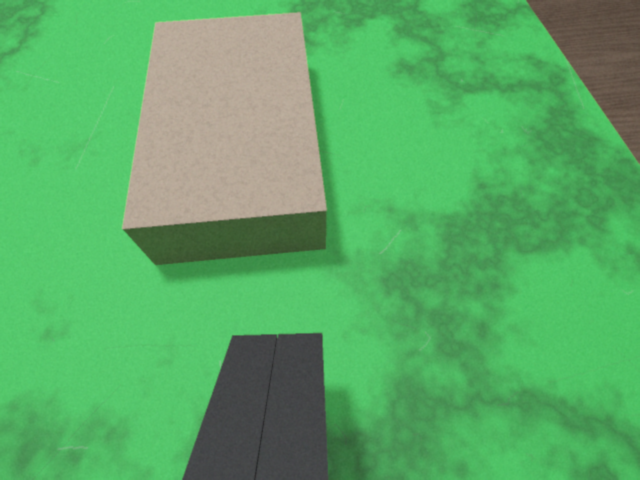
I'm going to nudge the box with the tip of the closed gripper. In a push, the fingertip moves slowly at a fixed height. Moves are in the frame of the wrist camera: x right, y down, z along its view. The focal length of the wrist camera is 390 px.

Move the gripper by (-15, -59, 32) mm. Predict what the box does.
It slides along with almost no turn.

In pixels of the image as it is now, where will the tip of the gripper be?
(243, 157)

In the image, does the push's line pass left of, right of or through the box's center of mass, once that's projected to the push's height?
Through it
